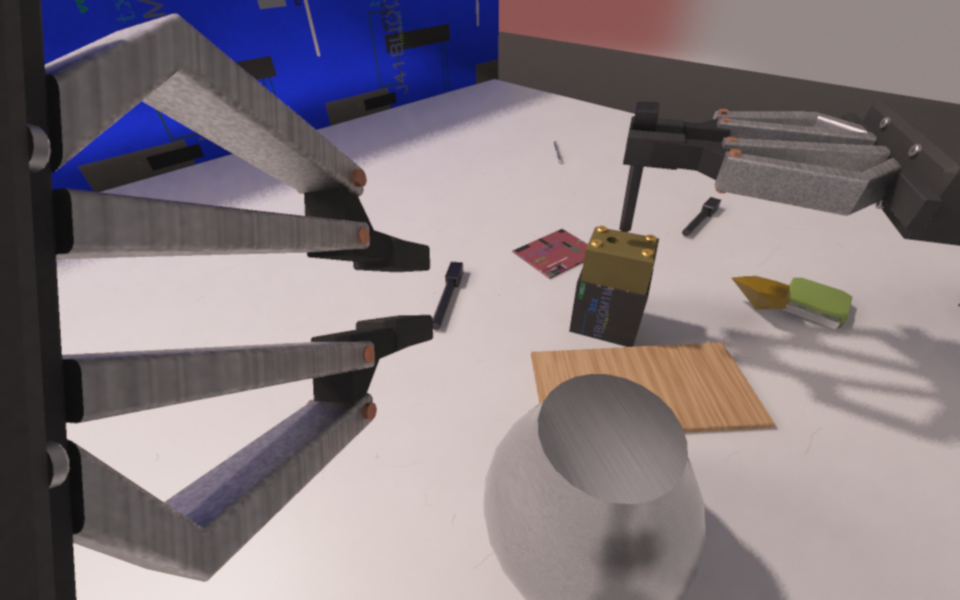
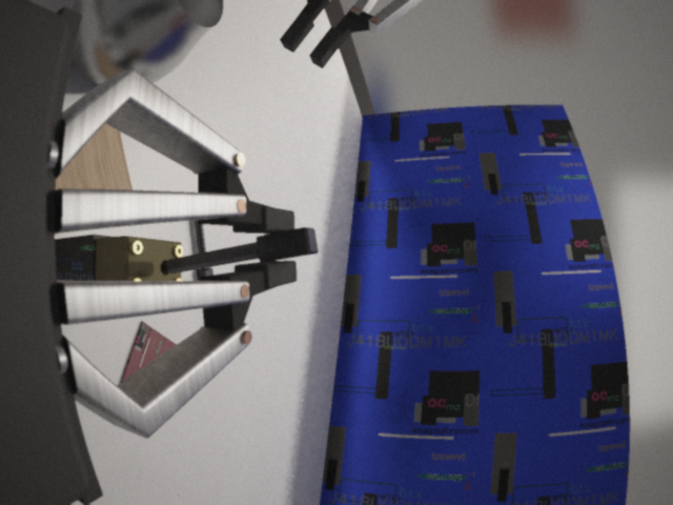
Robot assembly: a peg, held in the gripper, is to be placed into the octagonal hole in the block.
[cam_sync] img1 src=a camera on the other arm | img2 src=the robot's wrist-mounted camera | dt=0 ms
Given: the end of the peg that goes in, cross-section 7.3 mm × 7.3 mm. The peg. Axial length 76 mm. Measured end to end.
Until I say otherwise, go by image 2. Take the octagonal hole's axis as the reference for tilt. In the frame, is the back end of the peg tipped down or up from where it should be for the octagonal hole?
up
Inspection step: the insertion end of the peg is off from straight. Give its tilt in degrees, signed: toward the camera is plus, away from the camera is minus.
2°
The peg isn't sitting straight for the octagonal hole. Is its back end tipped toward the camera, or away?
Away
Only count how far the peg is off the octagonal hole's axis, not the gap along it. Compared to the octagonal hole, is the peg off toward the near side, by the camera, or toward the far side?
Toward the near side, 5.7 mm.
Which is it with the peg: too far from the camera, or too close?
Too close to the camera, 5.7 mm.
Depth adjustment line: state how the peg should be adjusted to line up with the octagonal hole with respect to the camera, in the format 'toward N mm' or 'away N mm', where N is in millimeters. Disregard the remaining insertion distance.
away 5.7 mm
